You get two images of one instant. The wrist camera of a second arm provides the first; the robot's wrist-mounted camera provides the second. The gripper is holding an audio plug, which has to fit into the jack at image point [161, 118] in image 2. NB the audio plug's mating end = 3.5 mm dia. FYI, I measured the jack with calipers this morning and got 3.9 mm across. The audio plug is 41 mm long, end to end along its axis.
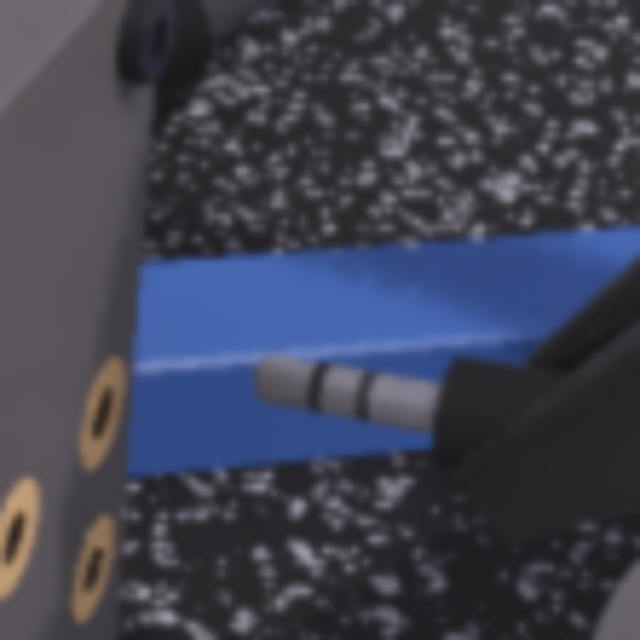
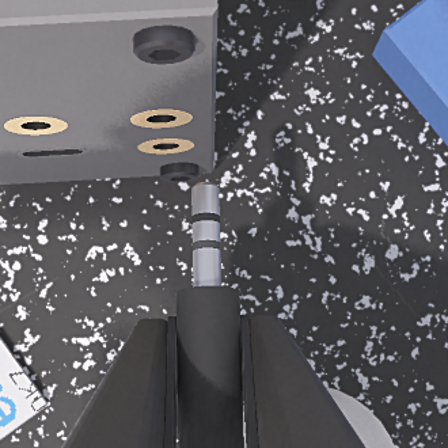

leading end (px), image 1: (259, 376)
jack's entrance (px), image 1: (102, 413)
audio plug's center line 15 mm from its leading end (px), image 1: (462, 414)
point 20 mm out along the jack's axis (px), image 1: (372, 485)
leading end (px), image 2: (205, 185)
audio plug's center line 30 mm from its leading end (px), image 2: (210, 422)
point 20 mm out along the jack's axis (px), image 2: (170, 270)
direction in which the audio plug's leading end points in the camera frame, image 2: [-0.03, -0.98, 0.20]
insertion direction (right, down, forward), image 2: [-0.06, -0.99, 0.10]
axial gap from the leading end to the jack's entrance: 10 mm
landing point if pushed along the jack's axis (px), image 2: (200, 109)
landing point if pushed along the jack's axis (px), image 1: (130, 343)
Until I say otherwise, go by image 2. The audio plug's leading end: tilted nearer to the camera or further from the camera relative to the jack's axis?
further
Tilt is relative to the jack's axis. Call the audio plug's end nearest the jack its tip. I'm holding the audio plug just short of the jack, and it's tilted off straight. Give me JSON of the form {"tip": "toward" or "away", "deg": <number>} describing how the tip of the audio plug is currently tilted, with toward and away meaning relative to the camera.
{"tip": "away", "deg": 6}
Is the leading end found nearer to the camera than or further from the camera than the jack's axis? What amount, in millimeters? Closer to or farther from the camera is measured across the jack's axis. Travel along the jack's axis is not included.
nearer, 3 mm
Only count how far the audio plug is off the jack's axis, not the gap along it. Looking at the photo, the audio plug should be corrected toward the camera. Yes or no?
No
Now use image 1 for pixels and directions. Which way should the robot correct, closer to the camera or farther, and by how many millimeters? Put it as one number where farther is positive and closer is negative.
-3 mm
